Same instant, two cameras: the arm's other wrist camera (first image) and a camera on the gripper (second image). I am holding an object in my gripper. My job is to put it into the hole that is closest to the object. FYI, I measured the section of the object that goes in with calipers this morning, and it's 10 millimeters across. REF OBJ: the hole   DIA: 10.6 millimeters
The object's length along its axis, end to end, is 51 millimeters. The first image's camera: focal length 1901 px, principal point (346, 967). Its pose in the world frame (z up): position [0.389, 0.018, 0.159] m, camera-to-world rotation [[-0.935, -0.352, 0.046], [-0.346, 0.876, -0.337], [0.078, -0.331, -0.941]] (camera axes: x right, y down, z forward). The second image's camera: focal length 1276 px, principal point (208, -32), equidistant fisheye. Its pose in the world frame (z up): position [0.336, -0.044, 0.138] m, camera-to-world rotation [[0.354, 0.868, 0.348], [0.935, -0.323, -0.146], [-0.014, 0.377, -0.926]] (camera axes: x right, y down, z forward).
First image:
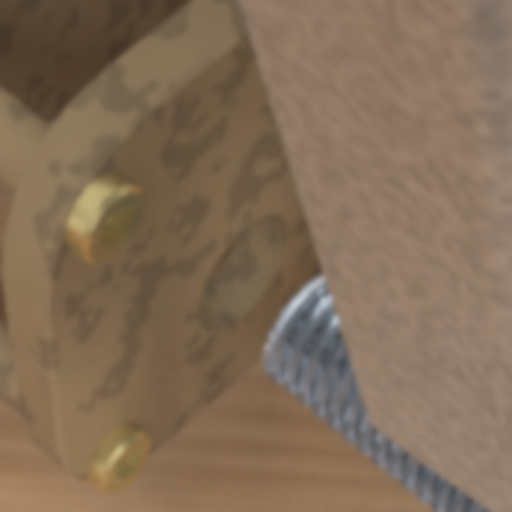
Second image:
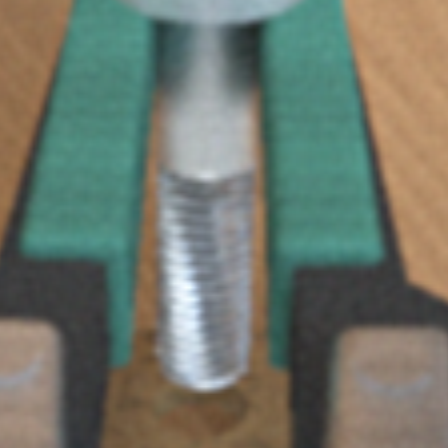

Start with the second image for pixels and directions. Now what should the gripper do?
It's lined up and straight, so guide it straight in.
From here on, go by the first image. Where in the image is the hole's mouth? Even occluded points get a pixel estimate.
(243, 273)
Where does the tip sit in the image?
(300, 323)
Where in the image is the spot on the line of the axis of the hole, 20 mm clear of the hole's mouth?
(428, 423)
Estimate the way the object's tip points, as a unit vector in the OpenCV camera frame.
[-0.74, -0.65, 0.17]
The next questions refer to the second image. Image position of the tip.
(202, 361)
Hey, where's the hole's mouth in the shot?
(199, 405)
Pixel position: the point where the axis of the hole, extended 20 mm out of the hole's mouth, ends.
(201, 261)
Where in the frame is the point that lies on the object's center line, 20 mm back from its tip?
(205, 208)
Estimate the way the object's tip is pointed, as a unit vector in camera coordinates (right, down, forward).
[-0.01, 0.93, 0.38]
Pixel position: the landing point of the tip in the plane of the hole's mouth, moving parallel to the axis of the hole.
(202, 405)
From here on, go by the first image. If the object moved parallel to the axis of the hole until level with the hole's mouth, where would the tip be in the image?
(241, 275)
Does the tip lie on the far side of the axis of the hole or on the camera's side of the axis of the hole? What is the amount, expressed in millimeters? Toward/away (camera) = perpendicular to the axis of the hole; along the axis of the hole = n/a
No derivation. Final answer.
0.2 mm to the camera's side
